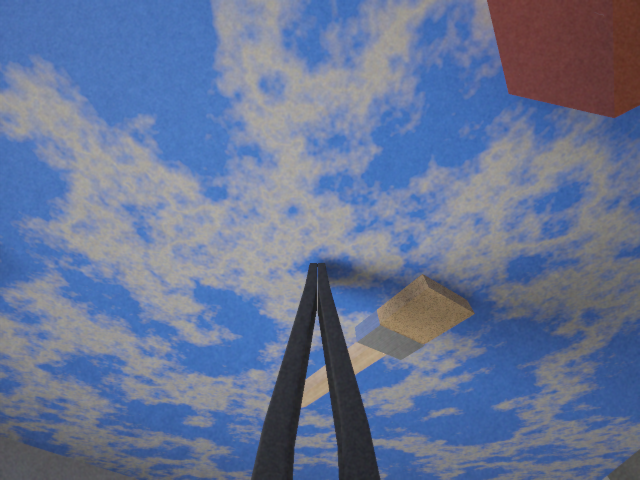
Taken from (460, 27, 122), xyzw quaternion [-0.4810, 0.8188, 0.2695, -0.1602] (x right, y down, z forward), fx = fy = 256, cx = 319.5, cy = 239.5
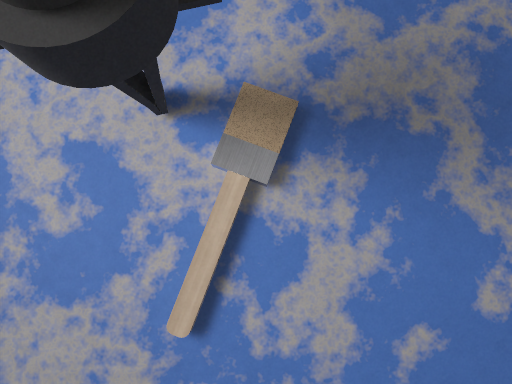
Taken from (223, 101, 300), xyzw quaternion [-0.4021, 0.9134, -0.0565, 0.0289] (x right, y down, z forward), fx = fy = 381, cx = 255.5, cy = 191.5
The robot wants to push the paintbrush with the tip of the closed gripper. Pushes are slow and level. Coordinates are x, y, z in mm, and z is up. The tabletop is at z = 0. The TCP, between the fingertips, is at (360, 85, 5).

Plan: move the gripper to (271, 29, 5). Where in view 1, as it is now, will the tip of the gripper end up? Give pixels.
(439, 323)

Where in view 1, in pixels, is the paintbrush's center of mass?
(372, 347)

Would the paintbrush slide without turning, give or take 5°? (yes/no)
no

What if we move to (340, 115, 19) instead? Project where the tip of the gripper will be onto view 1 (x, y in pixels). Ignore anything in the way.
(293, 325)

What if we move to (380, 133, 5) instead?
(236, 282)

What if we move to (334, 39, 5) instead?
(399, 277)

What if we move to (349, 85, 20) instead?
(325, 304)
